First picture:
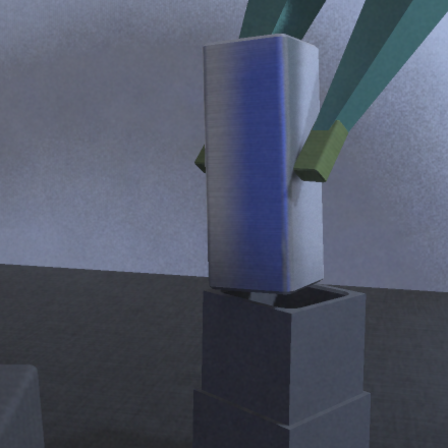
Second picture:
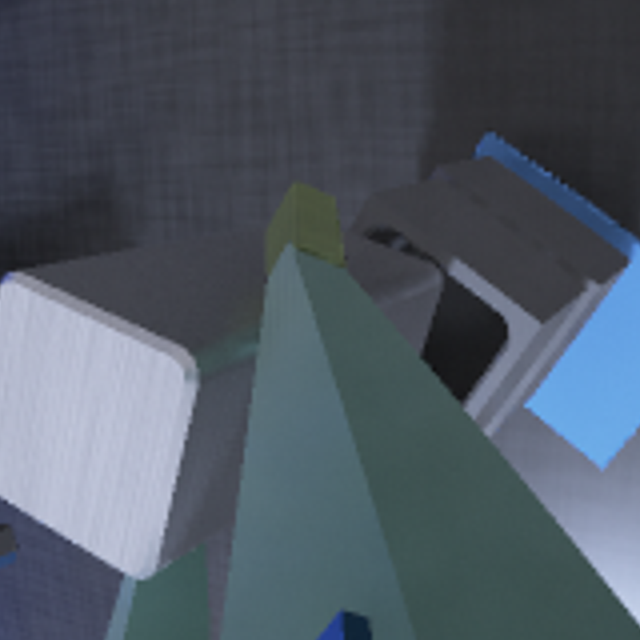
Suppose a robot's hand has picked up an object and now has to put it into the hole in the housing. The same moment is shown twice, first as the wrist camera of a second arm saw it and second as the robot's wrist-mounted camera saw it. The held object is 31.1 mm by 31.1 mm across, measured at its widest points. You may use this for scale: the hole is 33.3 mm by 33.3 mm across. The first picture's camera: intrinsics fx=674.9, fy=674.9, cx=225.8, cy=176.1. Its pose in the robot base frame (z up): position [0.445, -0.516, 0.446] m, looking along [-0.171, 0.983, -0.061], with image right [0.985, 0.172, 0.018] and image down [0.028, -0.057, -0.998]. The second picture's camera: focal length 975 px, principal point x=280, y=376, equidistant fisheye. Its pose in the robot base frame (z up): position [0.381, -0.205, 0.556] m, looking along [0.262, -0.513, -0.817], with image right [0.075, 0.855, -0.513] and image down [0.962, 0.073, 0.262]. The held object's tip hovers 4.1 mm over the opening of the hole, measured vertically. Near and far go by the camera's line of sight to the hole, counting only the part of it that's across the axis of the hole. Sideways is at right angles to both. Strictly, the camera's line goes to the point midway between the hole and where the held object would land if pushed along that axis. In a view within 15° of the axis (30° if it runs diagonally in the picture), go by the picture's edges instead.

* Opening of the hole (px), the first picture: x=284, y=292
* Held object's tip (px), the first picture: x=267, y=284
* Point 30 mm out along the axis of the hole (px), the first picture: x=286, y=207
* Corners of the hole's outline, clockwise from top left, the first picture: x=217, y=290, x=279, y=278, x=351, y=293, x=290, y=309
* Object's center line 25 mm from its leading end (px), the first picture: x=265, y=211
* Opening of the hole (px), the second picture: x=400, y=340
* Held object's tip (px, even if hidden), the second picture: x=352, y=317
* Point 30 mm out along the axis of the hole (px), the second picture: x=326, y=383
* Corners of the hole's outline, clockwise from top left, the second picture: x=375, y=220, x=515, y=327, x=423, y=456, x=297, y=352
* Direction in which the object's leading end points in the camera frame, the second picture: [0.48, -0.21, 0.85]
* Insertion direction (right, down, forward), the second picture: [0.51, -0.26, 0.82]
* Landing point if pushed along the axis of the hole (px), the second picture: x=361, y=312
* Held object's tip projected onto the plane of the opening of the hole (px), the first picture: x=267, y=296

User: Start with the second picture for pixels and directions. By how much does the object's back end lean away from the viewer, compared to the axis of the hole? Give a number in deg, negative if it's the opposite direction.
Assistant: -3.4

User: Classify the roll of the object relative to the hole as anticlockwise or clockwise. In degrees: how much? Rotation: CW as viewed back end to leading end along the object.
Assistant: 16.3° anticlockwise

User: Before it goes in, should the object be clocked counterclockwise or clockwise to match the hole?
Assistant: clockwise

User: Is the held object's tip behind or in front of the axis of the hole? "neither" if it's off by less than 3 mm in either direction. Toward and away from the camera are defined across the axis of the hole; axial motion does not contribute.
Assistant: Behind

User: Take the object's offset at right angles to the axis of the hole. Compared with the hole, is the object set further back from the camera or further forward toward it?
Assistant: Further back

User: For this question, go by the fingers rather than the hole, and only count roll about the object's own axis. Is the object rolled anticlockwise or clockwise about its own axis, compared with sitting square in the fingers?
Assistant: Anticlockwise

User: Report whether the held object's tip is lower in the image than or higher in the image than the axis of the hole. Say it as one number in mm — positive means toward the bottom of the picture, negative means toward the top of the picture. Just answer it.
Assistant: -8.3

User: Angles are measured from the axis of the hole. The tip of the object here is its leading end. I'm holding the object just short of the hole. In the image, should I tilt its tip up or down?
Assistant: Up

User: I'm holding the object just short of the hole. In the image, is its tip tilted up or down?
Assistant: Down
